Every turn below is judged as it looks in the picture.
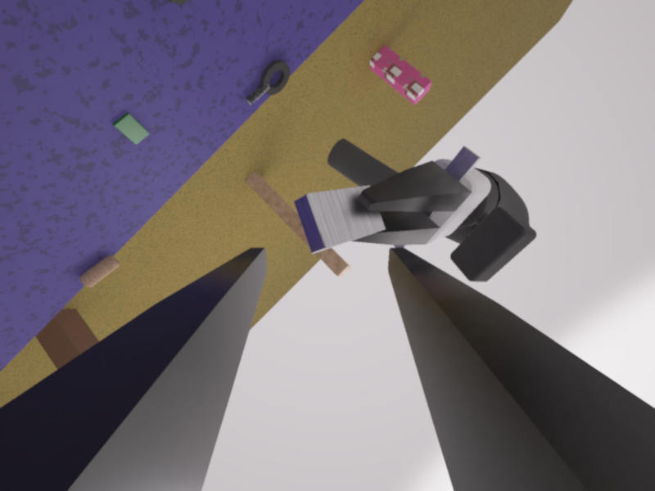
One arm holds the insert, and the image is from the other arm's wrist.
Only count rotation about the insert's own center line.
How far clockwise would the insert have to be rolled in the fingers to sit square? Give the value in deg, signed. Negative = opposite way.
-30.0

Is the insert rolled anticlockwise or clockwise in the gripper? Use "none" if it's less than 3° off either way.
Clockwise
